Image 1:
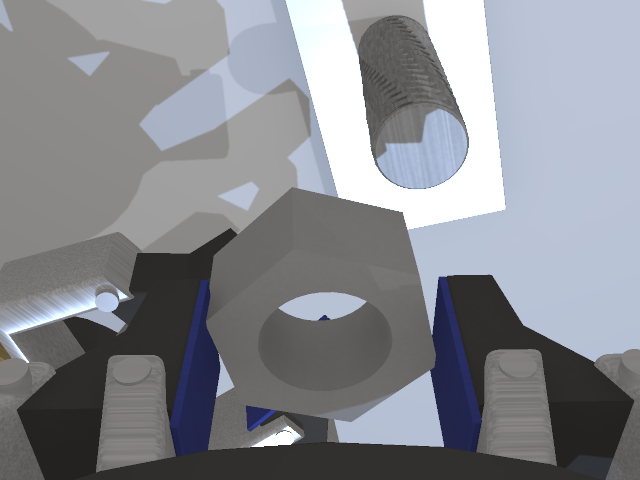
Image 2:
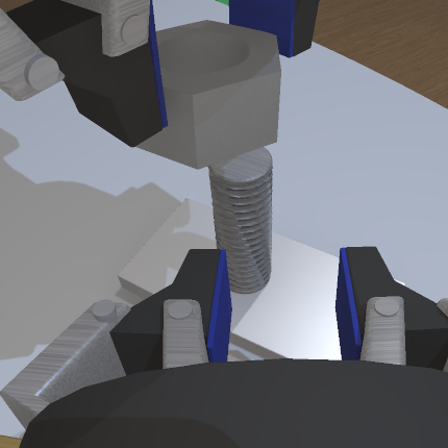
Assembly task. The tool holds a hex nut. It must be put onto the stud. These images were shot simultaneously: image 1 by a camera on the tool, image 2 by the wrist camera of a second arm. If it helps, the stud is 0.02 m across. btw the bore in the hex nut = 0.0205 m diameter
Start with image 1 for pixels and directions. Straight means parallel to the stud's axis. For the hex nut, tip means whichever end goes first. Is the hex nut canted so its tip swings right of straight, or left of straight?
Left
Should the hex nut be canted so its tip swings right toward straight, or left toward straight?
Right
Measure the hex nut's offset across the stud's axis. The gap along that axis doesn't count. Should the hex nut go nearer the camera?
Yes
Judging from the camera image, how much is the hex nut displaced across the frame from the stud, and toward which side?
21.4 mm toward the left
